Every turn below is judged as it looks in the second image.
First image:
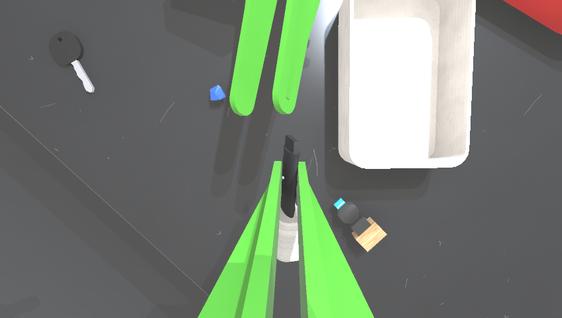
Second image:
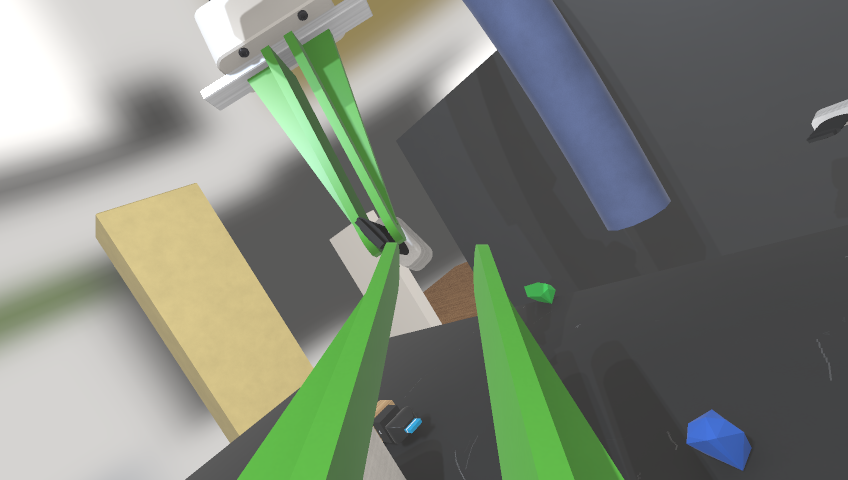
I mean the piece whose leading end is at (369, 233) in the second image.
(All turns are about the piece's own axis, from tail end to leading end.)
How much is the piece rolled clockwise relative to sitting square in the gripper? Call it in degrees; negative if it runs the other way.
-17
